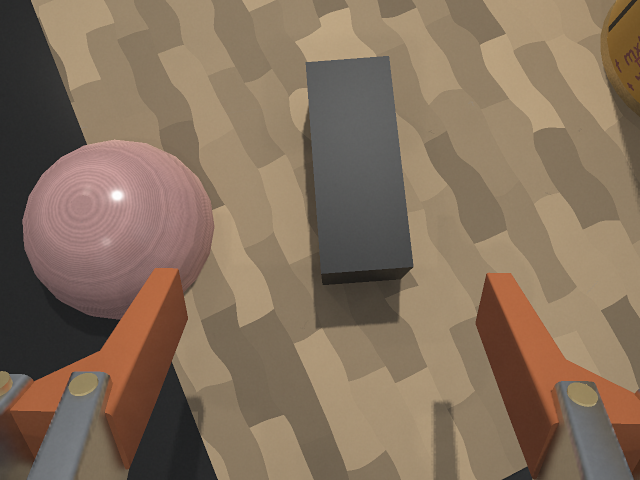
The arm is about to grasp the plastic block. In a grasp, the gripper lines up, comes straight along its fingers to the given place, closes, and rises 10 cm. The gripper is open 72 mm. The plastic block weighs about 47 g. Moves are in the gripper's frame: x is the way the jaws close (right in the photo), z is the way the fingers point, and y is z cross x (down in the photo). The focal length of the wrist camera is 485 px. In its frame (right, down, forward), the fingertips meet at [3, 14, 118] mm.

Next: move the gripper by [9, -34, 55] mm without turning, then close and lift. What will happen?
The fingers miss it, and close on air.
